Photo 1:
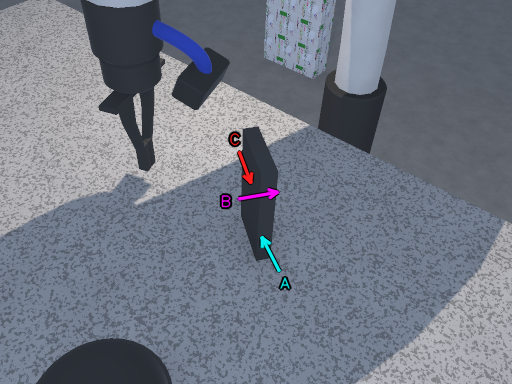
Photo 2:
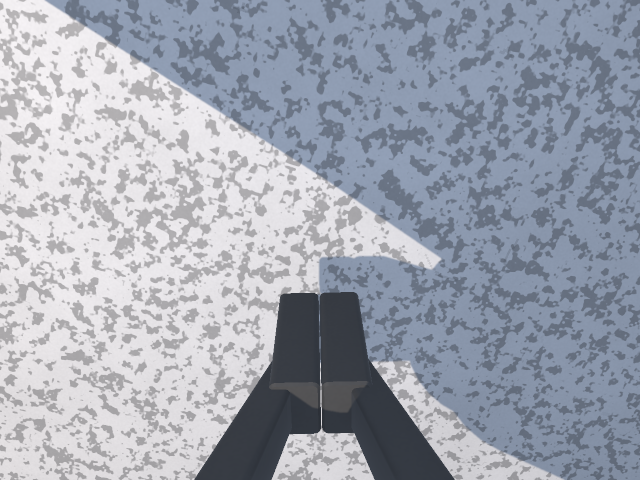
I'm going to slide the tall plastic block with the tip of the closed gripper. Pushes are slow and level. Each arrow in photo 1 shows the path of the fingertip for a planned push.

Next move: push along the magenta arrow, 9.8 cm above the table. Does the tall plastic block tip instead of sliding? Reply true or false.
true
